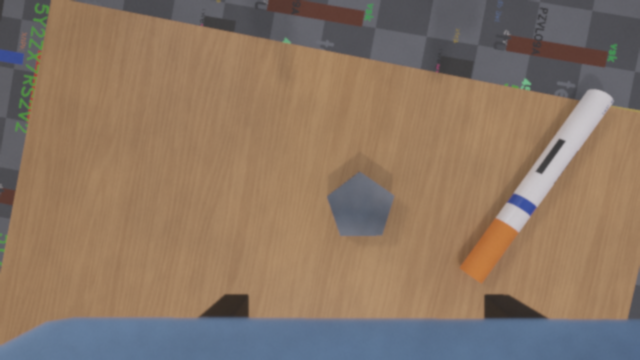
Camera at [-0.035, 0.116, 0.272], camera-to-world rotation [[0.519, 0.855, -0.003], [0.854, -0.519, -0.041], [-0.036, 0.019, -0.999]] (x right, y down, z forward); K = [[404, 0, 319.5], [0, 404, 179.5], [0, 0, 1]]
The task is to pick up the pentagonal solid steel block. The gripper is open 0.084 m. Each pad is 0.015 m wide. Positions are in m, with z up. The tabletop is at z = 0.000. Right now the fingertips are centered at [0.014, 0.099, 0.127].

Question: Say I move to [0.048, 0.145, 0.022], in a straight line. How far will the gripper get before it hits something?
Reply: All the way

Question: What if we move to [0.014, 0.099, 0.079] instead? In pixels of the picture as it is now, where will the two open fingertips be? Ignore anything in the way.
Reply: [270, 279] and [446, 279]

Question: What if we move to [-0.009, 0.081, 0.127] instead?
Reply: [173, 284] and [405, 285]
